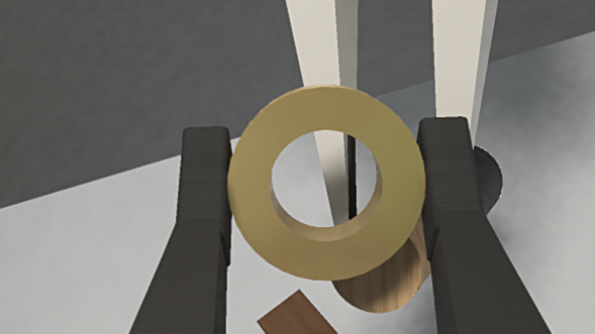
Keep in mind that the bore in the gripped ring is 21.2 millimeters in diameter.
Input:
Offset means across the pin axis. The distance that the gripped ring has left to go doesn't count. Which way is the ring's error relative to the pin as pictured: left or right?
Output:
Left
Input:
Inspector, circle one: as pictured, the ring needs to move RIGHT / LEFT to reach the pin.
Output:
Right
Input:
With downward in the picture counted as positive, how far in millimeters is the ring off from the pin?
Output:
-20 mm
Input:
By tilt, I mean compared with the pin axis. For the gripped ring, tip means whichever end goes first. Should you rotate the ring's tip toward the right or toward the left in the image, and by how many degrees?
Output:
Toward the right, 20.5°
